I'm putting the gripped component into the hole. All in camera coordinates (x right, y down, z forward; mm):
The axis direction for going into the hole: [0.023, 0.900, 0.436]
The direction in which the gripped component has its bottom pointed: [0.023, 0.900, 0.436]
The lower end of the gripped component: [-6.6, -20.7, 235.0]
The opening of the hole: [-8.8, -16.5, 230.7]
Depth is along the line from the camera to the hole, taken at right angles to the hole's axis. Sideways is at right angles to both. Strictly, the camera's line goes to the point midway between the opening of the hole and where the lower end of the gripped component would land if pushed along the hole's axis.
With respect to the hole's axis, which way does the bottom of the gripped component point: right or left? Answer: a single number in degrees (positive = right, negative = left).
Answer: 0
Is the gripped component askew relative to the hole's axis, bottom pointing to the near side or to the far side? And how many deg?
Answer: 0 degrees
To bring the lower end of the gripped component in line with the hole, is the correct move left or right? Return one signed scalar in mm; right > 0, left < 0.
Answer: -2.5
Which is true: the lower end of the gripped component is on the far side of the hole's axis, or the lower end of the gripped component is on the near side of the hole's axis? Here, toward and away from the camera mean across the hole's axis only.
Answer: far side
